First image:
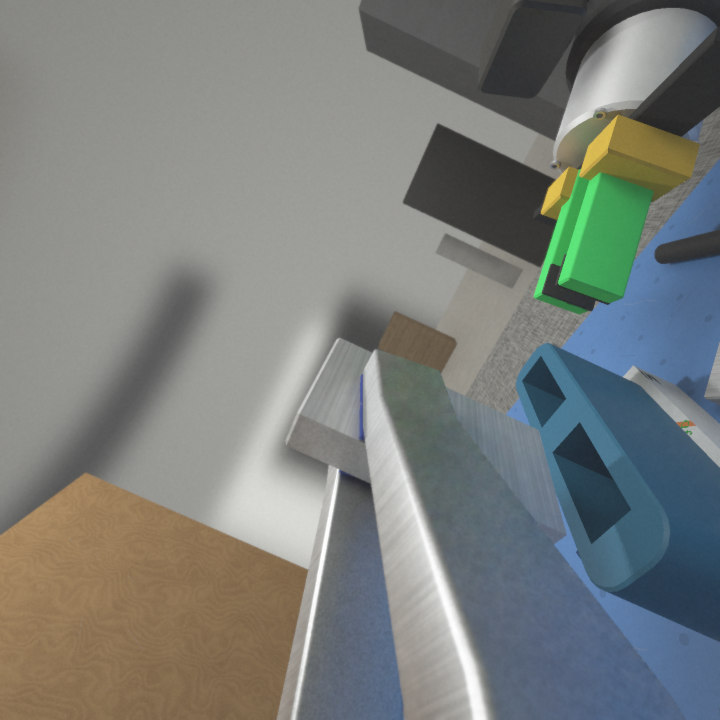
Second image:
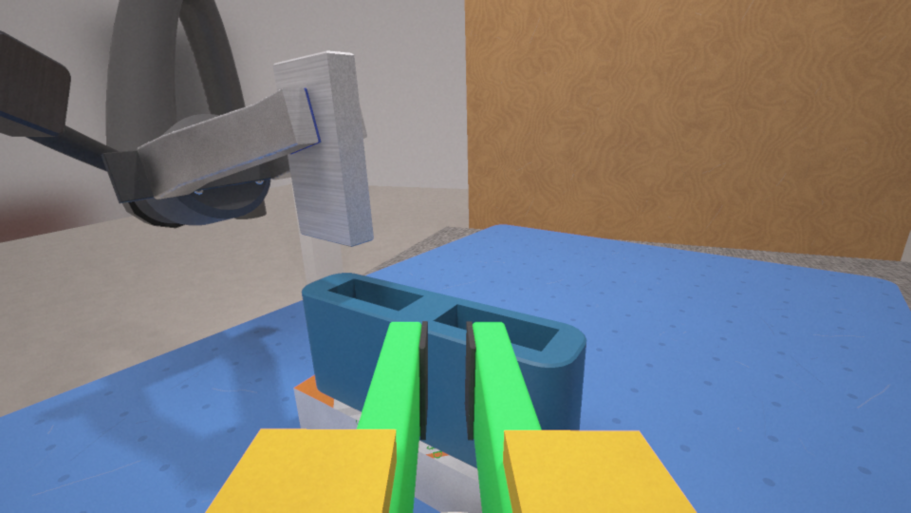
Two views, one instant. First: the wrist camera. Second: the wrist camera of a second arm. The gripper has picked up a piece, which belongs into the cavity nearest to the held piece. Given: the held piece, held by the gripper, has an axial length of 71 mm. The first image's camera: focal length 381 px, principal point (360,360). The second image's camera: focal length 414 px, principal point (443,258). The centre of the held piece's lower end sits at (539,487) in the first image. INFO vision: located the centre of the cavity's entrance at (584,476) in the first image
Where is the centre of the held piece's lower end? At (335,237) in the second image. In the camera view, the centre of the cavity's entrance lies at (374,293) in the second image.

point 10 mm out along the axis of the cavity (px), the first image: (558,463)
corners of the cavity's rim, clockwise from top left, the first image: (579,421), (631,509), (591,544), (552,452)
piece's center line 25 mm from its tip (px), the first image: (461,452)
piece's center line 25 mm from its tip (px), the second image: (328,179)
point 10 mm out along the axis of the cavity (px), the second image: (371,271)
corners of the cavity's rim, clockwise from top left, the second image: (326,290), (353,278), (424,295), (398,311)
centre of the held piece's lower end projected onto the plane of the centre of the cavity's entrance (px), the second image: (341,285)
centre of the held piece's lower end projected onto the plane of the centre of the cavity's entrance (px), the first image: (610,519)

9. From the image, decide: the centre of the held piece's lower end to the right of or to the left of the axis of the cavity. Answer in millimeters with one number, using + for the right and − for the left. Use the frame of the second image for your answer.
-13.4

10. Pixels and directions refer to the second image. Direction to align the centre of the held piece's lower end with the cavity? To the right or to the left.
right

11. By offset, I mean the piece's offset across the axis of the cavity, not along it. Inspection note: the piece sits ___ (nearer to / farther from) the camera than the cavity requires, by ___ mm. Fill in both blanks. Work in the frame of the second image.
Farther from, 13.2 mm

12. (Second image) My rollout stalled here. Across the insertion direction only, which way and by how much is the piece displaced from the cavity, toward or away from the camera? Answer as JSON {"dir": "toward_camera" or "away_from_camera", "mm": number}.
{"dir": "away_from_camera", "mm": 13.2}

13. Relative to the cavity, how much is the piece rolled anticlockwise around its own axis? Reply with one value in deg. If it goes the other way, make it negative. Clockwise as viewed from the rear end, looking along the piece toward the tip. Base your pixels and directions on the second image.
-6
